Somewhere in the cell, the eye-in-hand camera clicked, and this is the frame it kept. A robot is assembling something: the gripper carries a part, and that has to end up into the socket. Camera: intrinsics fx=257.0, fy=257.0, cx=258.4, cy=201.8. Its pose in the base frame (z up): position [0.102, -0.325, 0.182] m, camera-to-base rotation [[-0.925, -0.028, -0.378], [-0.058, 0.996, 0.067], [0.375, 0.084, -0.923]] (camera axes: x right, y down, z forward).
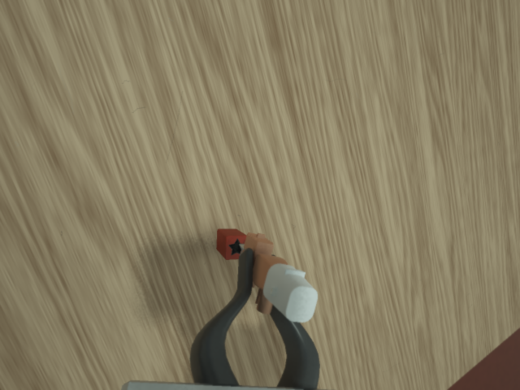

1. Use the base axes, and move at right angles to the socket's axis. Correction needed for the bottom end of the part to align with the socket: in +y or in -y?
+y
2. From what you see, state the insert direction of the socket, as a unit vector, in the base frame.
[0.00, 0.00, -1.00]
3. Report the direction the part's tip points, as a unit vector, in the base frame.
[-0.07, -0.01, -1.00]
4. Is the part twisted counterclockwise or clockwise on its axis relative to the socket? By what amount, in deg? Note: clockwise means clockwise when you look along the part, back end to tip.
clockwise, 12°
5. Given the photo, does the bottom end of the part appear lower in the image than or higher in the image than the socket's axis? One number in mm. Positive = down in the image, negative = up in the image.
-5
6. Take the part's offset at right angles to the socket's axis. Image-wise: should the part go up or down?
Down
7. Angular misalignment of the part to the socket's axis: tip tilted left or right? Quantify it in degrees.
right, 4°
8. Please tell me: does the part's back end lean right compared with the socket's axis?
no
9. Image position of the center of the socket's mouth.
(236, 247)
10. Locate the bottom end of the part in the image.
(246, 248)
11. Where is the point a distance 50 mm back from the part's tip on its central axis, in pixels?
(280, 282)
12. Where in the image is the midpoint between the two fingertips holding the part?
(258, 254)
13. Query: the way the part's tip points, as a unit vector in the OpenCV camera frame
[-0.31, -0.09, 0.95]
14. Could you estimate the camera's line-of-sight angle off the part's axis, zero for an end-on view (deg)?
22°
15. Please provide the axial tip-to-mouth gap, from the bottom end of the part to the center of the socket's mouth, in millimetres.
22 mm
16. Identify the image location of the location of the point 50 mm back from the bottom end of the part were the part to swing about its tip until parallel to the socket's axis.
(289, 280)
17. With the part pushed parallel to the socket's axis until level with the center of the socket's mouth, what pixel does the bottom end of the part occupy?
(235, 240)
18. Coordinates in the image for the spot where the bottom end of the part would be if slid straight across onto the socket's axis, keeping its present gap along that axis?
(248, 257)
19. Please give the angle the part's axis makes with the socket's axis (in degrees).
4°
